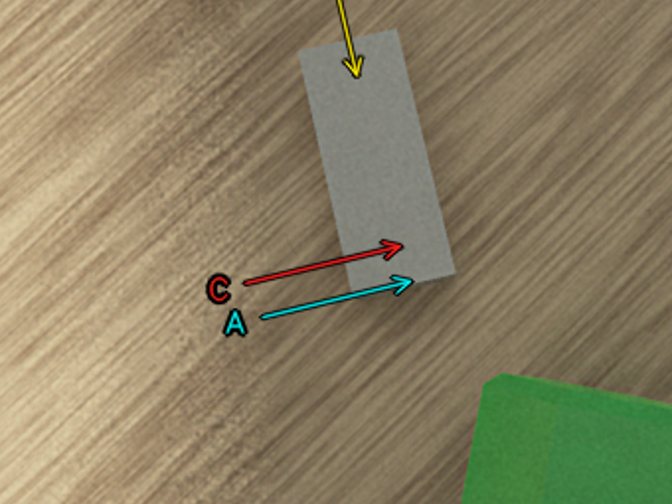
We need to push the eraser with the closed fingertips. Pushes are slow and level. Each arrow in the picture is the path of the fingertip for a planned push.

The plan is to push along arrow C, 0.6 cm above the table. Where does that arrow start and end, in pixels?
From (245, 283) to (399, 246)

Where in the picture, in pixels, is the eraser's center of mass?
(377, 166)

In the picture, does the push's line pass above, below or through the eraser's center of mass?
Below it

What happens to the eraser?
It slides, and turns counterclockwise by about 25° (seen from above).
